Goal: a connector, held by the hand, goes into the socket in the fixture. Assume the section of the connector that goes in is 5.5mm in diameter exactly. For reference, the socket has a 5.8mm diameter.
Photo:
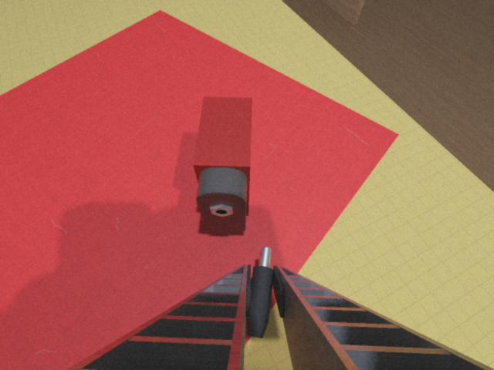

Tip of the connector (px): (266, 247)
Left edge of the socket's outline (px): (215, 211)
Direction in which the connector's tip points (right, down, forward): [0.17, -0.85, 0.50]
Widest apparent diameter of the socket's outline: 12 px
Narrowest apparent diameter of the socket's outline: 5 px
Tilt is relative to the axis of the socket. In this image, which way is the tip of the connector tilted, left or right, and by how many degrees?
Right, 7 degrees
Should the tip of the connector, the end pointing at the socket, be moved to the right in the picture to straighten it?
No
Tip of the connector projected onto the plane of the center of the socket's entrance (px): (266, 224)
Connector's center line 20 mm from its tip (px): (261, 288)
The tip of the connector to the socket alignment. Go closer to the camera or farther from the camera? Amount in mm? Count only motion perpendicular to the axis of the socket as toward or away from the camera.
13.7 mm closer
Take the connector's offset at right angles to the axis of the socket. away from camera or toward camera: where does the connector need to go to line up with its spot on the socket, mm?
toward camera, 13.7 mm
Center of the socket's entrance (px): (221, 211)
